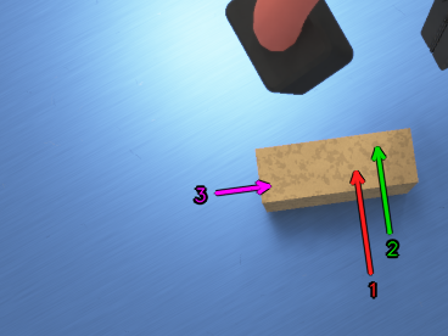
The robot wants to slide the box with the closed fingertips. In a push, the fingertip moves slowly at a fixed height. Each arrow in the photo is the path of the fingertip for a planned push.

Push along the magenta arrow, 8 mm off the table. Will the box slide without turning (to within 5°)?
Yes.
